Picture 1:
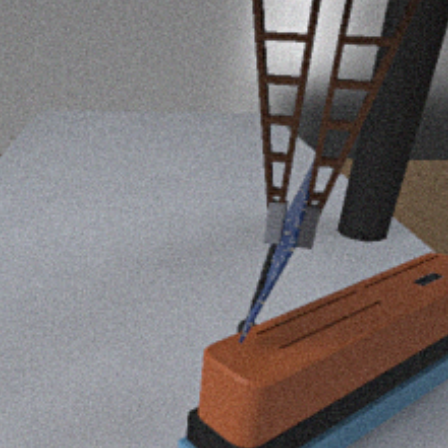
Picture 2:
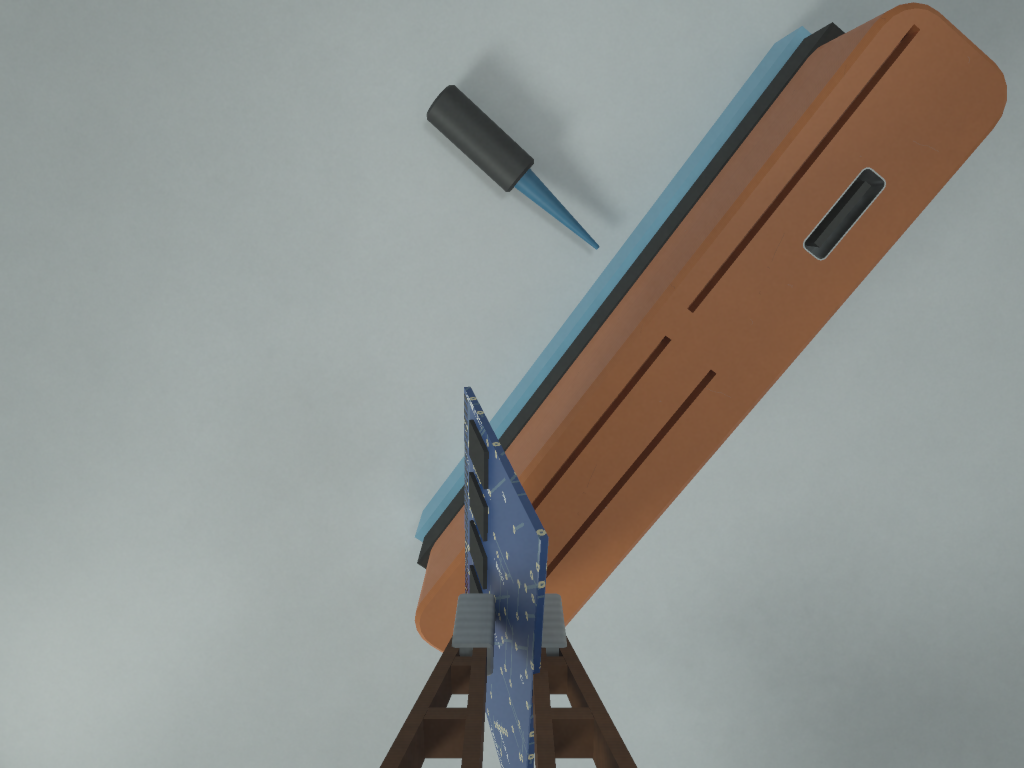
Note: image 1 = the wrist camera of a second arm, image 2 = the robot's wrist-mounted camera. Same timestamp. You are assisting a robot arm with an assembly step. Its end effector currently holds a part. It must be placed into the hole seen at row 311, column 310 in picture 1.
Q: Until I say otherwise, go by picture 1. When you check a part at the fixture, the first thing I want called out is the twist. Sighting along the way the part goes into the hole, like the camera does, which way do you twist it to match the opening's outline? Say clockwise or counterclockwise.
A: clockwise

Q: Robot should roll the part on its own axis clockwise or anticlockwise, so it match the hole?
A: clockwise

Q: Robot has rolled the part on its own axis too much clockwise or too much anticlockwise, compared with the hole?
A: anticlockwise

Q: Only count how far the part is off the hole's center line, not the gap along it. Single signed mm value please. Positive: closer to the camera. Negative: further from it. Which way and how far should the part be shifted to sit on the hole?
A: -13.9

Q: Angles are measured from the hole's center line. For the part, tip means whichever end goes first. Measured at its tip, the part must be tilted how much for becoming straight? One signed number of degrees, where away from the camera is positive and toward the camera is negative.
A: -11.8°

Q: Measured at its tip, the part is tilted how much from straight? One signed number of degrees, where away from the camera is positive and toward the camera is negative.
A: +11.8°

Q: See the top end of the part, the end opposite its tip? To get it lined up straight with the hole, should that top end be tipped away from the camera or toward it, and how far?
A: Away from the camera, 11.8 degrees.

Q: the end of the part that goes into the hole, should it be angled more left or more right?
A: right

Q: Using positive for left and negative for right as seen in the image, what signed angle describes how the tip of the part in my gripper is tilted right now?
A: 16.4°

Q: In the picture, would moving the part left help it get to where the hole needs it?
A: No
